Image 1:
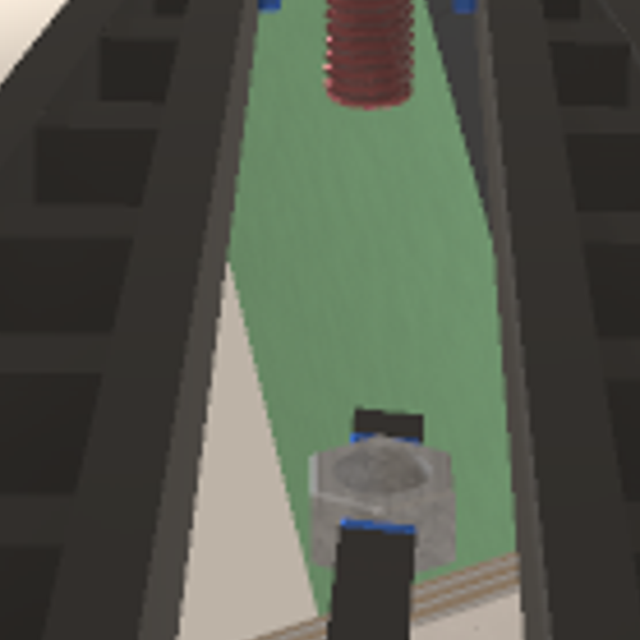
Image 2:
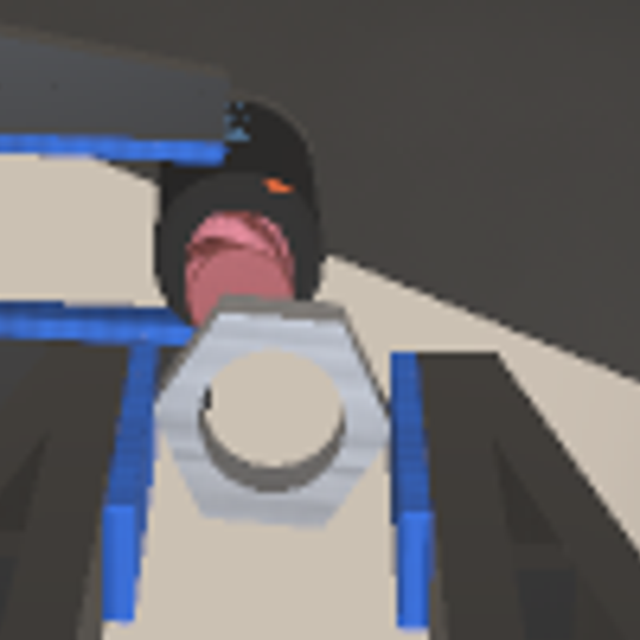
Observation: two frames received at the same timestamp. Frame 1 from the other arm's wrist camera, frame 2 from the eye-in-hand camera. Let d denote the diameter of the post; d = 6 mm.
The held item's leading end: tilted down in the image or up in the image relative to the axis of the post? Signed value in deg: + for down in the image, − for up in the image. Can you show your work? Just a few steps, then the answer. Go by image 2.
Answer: Leading end at (273, 396)
10 mm back along its center line: (270, 446)
If it were straight, that would be at (276, 449)
The difference has a component of 2.7 px up in the image
At about 22.02 px/mm, that's 2.7 / 22.02 = 0.1 mm
Its rear end leans asin(0.1 / 10) = 1° that way, so its leading end points down in the image
=> 1
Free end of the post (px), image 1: (369, 94)
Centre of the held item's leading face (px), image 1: (381, 470)
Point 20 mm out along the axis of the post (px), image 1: (367, 380)
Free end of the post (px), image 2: (239, 298)
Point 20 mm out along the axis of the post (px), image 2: (242, 382)
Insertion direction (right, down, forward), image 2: [0.03, -0.16, 0.99]
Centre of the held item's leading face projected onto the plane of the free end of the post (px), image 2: (265, 280)
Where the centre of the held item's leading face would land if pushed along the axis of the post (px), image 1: (385, 87)

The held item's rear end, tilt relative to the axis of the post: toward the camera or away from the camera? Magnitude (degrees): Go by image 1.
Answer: 2° toward

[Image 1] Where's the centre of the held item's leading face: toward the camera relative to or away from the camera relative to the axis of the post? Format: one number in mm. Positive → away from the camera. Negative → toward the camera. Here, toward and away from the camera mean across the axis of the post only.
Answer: 1.4

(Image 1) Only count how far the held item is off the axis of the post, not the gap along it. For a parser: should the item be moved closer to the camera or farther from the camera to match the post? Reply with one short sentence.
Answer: It should be moved closer to the camera.
